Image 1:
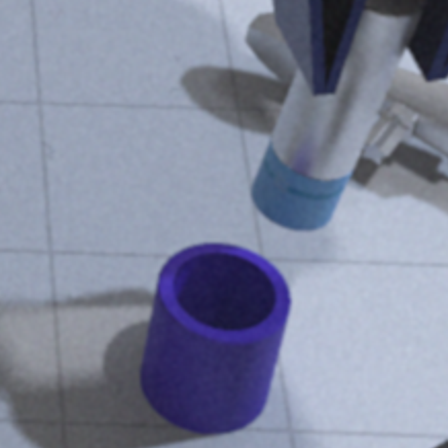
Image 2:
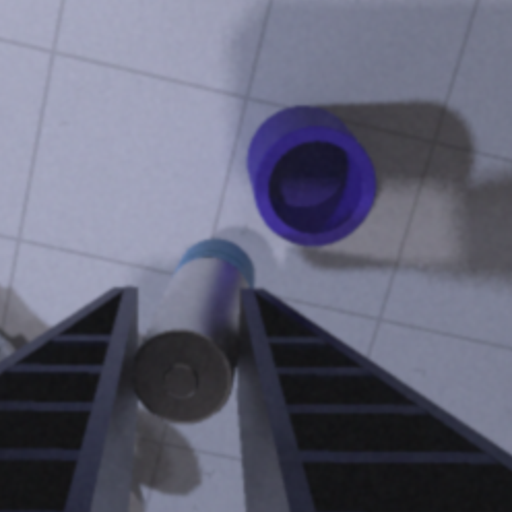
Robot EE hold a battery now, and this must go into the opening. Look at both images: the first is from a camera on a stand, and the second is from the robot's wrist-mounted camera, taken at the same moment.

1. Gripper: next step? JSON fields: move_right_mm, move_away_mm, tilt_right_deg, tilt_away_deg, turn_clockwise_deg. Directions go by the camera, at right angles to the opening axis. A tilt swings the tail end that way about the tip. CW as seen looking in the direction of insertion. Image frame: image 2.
{"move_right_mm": 21.1, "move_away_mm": -10.9, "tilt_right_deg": 6, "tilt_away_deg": 3, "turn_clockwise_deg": 0}
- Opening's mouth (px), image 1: (224, 290)
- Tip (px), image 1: (291, 201)
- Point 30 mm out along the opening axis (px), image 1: (252, 166)
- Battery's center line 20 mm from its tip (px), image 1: (325, 119)
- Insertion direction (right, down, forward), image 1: [0.01, 0.73, 0.68]
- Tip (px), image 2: (216, 276)
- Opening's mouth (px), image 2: (315, 188)
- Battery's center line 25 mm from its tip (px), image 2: (201, 320)
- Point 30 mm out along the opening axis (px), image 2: (337, 231)
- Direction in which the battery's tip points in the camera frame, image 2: [0.11, -0.32, 0.94]
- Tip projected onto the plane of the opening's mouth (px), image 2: (216, 274)
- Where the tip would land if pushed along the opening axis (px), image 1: (290, 205)
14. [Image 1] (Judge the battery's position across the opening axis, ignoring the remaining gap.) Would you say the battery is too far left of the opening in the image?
No
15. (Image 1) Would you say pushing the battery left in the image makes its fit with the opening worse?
No
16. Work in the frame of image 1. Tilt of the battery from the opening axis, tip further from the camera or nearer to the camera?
Nearer
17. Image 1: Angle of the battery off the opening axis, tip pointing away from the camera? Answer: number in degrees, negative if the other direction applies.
-3
